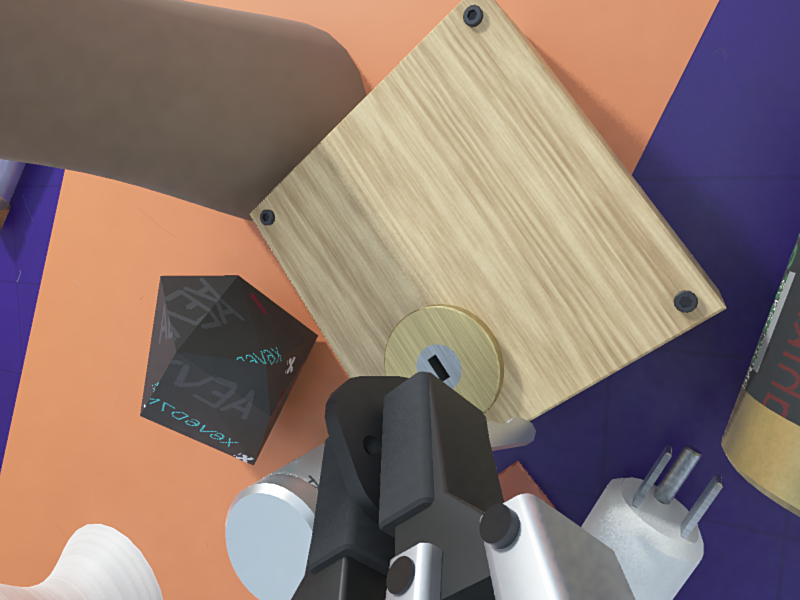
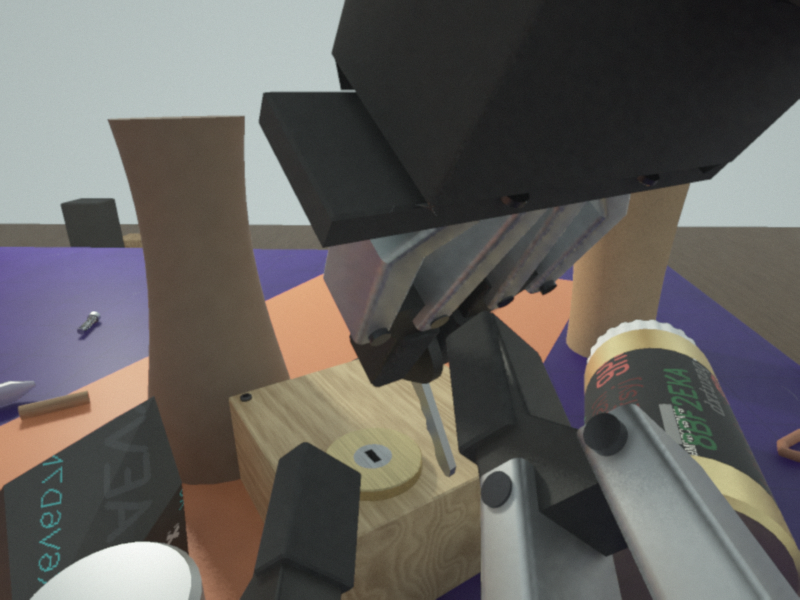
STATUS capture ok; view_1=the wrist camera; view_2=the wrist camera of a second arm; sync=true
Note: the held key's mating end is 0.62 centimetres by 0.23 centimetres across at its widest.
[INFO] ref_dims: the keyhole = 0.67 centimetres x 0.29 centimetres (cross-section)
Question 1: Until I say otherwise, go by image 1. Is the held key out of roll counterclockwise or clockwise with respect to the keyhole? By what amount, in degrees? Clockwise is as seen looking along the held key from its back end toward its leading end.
Counterclockwise, 1.5°
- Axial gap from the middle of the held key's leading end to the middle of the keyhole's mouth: 3.0 mm
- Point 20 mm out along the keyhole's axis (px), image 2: (370,401)
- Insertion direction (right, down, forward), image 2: [0.02, 0.94, 0.35]
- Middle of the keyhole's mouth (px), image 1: (438,368)

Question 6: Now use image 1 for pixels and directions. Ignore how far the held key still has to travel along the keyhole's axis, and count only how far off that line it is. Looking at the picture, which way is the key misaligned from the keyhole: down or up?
Down

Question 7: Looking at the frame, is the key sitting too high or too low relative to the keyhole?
Too low
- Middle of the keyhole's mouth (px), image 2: (372,456)
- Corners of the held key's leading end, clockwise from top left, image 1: (524,428), (532,423), (536,430), (528,435)
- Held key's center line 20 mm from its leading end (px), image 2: (429,412)
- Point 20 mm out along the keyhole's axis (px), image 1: (403,387)

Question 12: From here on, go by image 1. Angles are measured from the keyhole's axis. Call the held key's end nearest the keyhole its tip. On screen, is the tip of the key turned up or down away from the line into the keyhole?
down
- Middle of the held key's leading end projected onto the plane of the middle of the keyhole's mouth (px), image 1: (533,425)
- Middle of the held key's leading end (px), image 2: (450,474)

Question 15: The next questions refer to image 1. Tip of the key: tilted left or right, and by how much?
Right by 17.9°

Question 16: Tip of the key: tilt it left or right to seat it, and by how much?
Left by 17.9°
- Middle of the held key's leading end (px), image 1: (530,429)
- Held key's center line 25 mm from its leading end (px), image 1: (463,438)
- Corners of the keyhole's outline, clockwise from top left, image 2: (363,452), (371,448), (382,460), (374,463)
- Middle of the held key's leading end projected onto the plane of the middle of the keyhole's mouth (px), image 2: (449,482)
